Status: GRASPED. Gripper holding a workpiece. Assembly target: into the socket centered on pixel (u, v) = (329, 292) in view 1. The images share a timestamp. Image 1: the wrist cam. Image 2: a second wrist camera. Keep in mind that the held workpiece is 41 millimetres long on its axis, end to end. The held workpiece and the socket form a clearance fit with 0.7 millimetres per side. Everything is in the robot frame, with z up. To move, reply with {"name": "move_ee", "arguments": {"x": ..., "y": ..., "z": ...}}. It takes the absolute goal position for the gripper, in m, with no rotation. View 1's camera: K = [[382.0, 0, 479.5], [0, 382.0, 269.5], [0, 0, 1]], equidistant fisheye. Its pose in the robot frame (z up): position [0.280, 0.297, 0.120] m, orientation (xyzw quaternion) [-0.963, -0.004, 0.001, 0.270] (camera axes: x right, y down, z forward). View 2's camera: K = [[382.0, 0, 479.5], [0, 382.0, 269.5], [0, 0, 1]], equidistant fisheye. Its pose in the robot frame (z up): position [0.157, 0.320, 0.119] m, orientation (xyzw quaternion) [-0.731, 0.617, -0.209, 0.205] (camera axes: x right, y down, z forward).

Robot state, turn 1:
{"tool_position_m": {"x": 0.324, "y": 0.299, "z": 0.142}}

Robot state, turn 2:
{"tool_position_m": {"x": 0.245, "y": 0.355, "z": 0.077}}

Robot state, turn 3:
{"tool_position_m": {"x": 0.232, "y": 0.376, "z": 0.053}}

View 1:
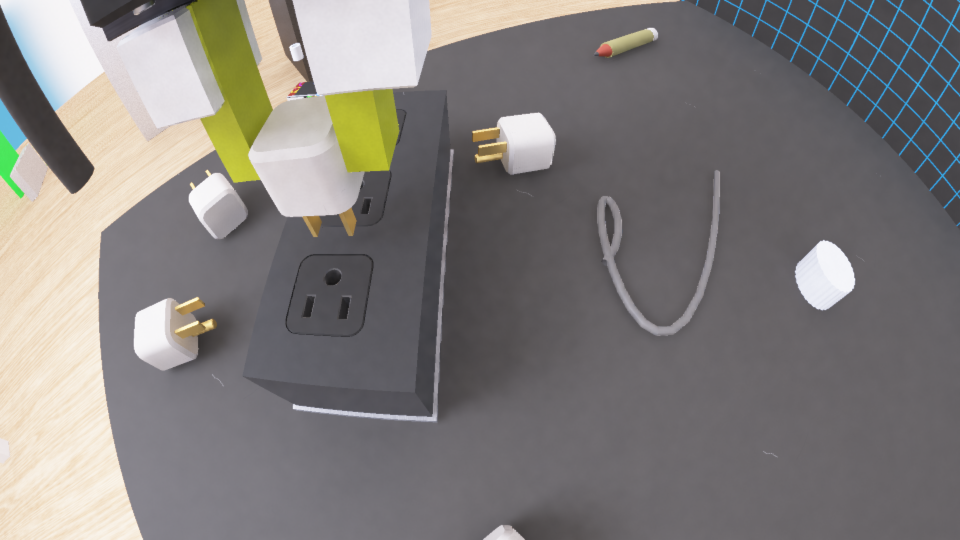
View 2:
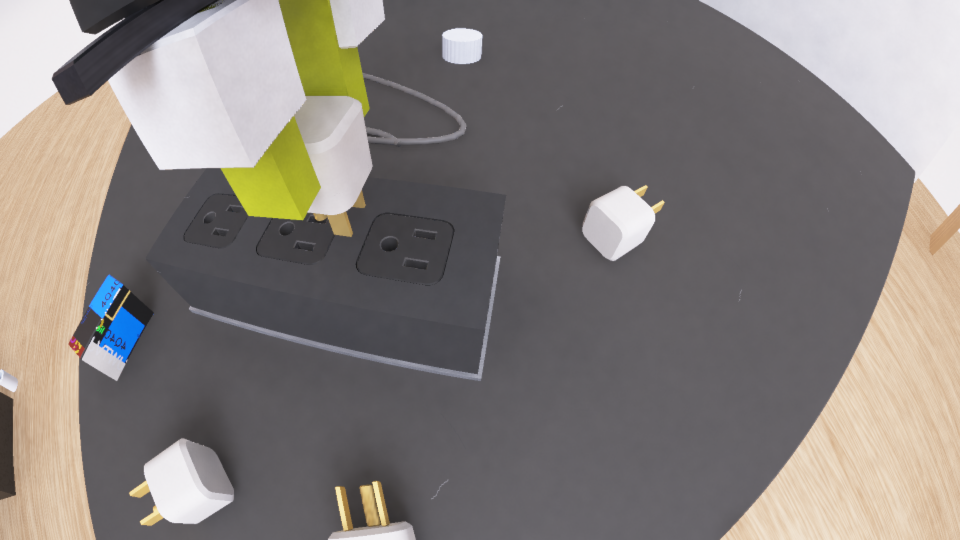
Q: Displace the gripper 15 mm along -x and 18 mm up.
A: {"name": "move_ee", "arguments": {"x": 0.217, "y": 0.376, "z": 0.071}}
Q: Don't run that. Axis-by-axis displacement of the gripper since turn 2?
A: {"x": -0.013, "y": 0.021, "z": -0.024}
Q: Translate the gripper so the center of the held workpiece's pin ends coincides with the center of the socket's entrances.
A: {"name": "move_ee", "arguments": {"x": 0.231, "y": 0.352, "z": 0.044}}
